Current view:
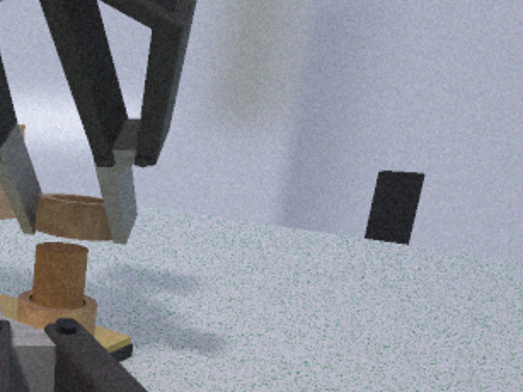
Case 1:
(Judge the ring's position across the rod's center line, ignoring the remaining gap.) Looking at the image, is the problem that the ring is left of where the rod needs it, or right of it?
It's right of it.
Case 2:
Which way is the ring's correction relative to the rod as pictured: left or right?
Left
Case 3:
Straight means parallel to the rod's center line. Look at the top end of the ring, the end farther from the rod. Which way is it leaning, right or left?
Right
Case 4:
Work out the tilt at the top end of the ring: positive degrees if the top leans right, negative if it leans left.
+2.6°
